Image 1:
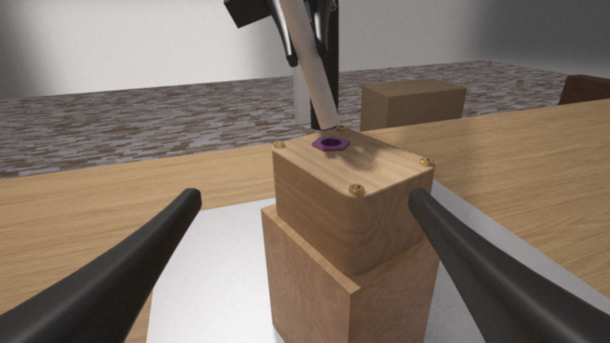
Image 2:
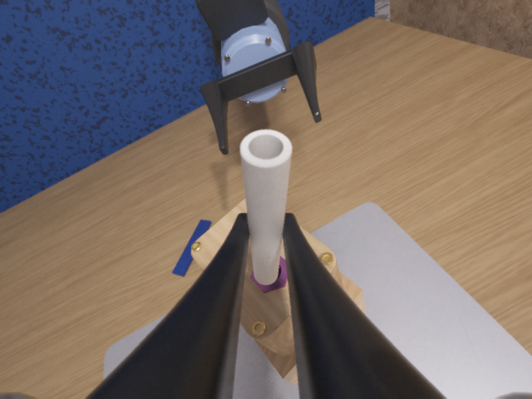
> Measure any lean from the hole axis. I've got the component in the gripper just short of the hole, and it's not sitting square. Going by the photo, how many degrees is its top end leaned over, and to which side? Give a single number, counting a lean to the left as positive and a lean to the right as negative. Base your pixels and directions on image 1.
18°
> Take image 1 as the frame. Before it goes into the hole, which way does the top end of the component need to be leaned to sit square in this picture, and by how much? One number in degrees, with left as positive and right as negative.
-18°
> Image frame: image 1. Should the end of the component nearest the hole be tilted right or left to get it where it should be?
left
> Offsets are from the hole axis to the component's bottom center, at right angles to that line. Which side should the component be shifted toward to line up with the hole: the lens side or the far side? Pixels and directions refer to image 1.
the lens side
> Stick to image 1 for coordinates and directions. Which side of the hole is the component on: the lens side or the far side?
the far side
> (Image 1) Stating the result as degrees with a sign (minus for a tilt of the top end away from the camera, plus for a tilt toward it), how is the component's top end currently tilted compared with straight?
-6°
